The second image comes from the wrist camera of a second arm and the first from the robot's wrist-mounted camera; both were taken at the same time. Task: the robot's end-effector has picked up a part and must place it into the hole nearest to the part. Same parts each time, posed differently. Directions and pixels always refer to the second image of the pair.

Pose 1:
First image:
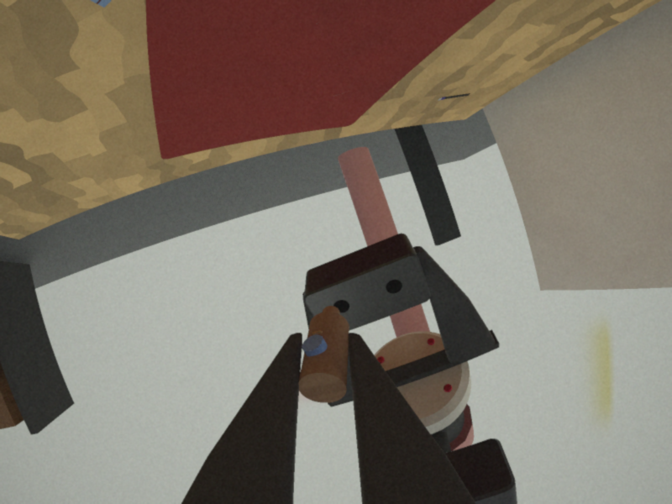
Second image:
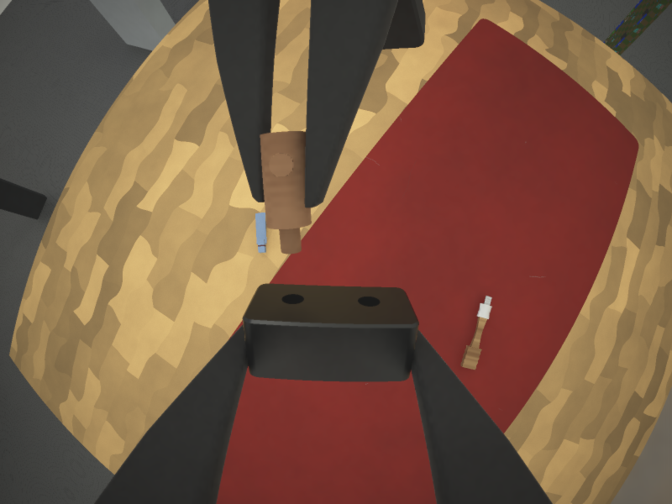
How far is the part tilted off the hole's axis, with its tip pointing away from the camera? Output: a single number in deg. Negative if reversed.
-2.8
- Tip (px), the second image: (291, 251)

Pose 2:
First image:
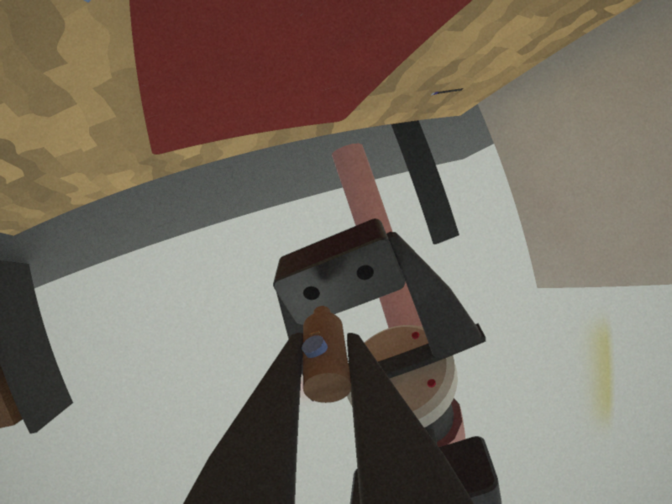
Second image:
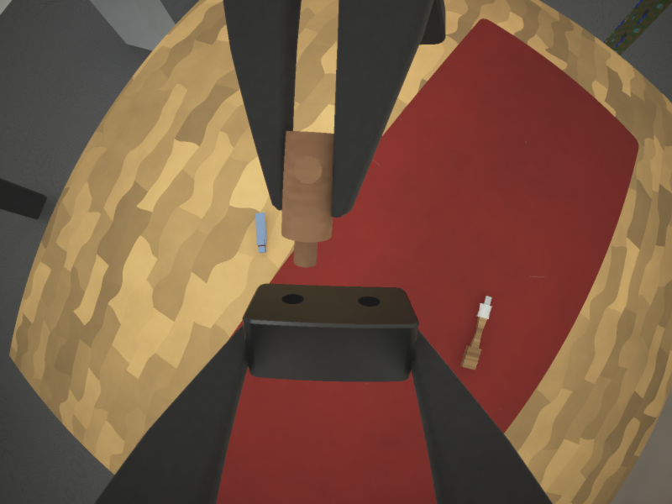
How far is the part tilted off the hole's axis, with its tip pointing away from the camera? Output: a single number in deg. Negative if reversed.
1.2
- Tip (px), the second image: (305, 263)

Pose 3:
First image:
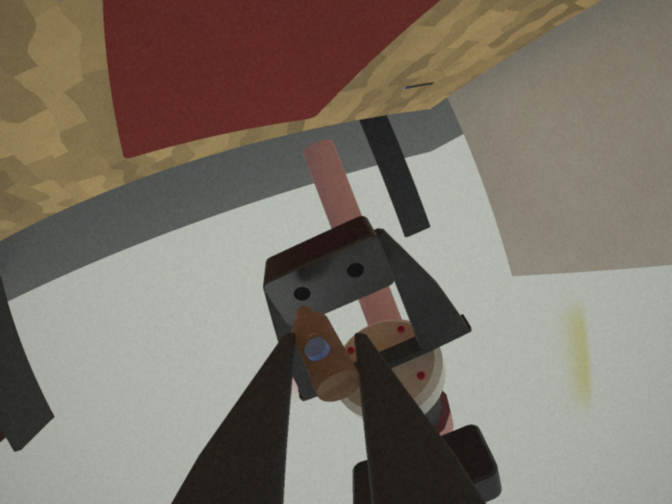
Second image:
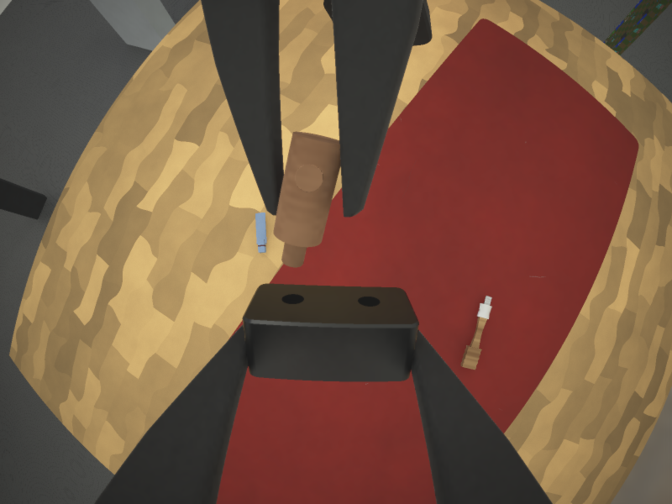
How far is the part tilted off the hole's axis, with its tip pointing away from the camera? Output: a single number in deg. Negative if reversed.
8.5
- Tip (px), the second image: (292, 261)

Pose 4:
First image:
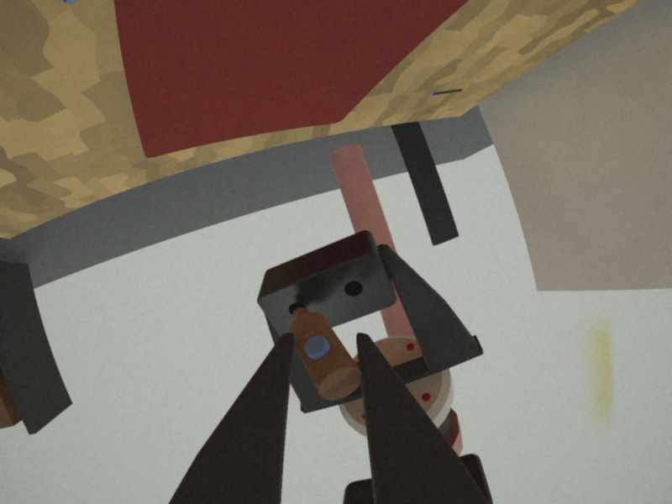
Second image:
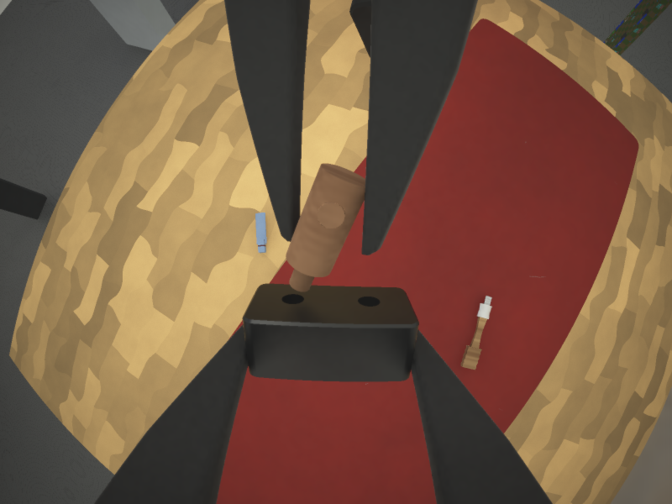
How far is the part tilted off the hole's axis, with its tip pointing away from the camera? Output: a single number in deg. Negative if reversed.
11.4
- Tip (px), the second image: (299, 285)
